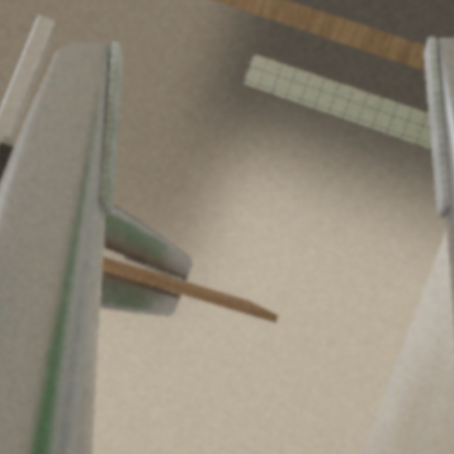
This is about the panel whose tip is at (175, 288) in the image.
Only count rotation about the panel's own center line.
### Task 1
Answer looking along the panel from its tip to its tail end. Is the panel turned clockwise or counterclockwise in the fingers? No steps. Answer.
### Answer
Counterclockwise

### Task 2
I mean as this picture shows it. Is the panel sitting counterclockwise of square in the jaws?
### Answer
Yes

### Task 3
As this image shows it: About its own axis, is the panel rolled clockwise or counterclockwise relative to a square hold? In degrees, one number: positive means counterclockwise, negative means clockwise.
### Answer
5

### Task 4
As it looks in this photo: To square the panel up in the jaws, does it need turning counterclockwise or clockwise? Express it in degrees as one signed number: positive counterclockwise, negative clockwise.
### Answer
-5

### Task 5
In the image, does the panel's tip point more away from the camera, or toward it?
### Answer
Toward
